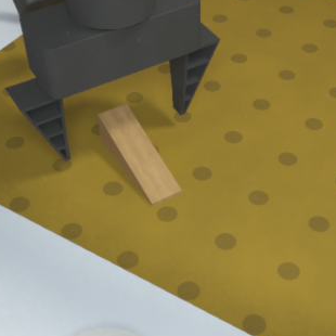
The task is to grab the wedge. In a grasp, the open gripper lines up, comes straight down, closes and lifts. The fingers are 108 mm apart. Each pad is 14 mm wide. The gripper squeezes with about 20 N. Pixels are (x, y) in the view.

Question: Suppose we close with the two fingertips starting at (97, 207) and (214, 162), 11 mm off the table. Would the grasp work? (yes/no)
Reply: no
